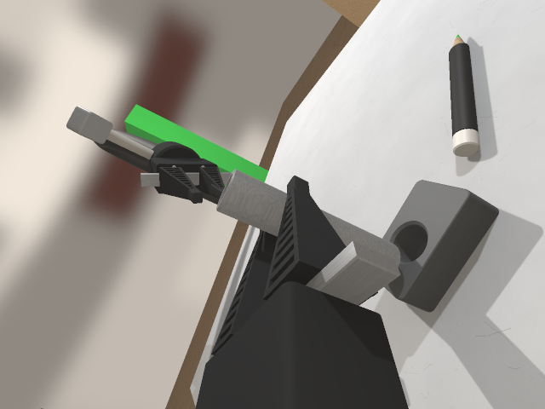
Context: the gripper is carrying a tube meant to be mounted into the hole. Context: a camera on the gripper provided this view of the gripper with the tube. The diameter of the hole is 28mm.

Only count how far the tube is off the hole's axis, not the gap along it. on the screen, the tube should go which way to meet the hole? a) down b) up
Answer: b
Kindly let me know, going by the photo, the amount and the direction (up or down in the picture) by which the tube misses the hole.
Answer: Down, 18.1 mm
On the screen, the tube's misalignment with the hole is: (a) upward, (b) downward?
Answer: (b) downward
